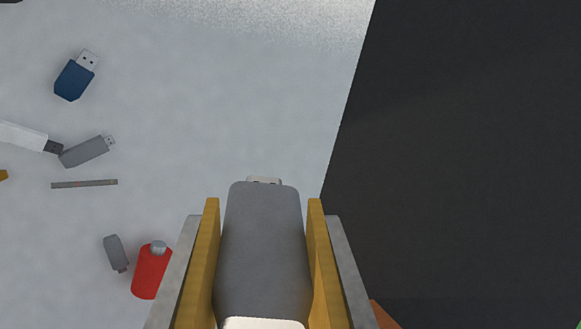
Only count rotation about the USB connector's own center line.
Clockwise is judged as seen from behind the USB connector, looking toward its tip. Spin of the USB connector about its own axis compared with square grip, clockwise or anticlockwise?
clockwise
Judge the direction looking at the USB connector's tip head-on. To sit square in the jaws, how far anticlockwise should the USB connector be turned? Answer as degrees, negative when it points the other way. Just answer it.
-6
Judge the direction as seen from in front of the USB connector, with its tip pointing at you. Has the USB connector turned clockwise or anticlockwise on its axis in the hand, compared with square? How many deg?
anticlockwise, 6 degrees
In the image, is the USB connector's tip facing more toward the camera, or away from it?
away
